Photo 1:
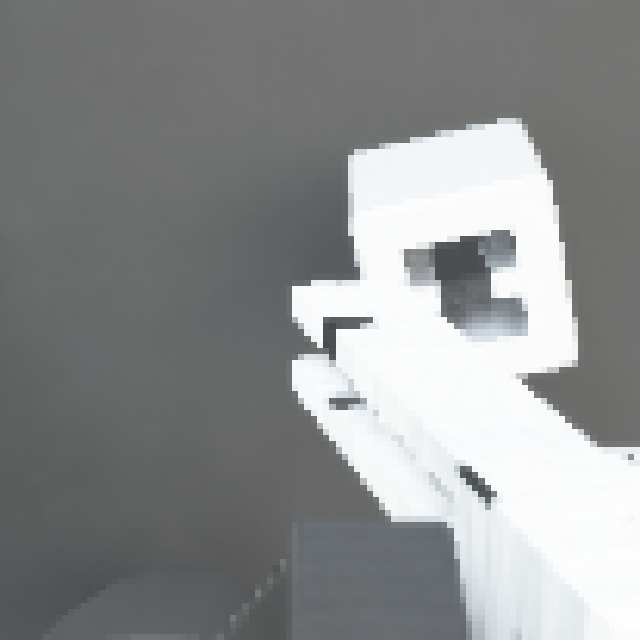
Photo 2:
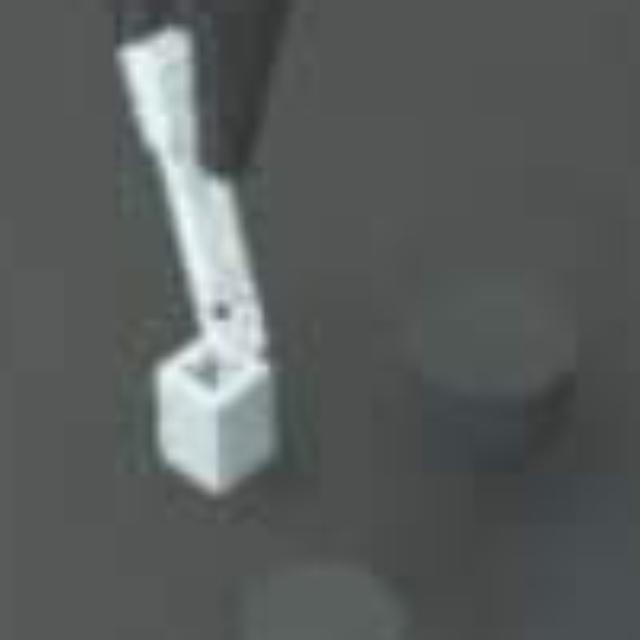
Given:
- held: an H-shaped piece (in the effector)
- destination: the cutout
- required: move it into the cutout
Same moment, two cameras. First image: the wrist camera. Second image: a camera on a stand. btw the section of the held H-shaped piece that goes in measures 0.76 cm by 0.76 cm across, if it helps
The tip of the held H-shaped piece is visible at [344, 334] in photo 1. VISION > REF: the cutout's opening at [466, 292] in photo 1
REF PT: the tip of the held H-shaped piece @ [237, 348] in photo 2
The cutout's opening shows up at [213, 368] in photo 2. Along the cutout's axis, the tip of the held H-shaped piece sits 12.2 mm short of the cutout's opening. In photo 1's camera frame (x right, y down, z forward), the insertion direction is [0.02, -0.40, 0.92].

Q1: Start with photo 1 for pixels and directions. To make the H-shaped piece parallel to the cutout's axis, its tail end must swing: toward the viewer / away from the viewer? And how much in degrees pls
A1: away, 1 deg
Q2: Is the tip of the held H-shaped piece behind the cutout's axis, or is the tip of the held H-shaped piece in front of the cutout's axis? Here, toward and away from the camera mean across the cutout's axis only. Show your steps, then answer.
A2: Photo 1: tip at [344, 334], cutout at [466, 292]
Photo 2: tip at [237, 348], cutout at [213, 368]
Let g be the gap along the axis, d the offset away from photo 1's camera, and s the offset to the right in photo 1
s ≈ -9.3 mm
In photo 1 it looks 0.7 mm out along the axis: 0.29 g + 0.95 d + 0.1 s = 0.7
In photo 2 it looks 3.2 mm out along the axis: 0.73 g + 0.44 d + 0.52 s = 3.2
Solving: g = 12.2 mm, d = -2.0 mm
Answer: in front
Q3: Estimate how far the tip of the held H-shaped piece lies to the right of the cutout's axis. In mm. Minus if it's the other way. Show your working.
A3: Tip at [344, 334], cutout at [466, 292]
Gap along the axis ≈ 12.2 mm
Pushed straight in, it lands at [343, 285]
Its miss has a component of 121.3 px to the left
Scale that way ≈ 13.02 px/mm
Offset = 121.3 / 13.02 = 9.3 mm
Answer: -9.3
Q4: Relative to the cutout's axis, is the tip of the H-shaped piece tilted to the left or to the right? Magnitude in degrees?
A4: left, 14 deg
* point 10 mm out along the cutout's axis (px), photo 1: [476, 331]
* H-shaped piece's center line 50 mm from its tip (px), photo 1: [606, 607]
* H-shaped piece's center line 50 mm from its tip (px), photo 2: [177, 104]
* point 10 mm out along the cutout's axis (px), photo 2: [211, 327]
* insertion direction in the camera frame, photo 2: [0.02, 0.80, 0.60]
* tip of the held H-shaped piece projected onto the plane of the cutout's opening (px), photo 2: [240, 398]
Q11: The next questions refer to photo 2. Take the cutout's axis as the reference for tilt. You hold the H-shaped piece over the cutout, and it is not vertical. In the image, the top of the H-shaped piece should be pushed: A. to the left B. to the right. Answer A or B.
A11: B
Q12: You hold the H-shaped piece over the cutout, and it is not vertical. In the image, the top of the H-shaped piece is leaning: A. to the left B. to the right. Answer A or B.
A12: A
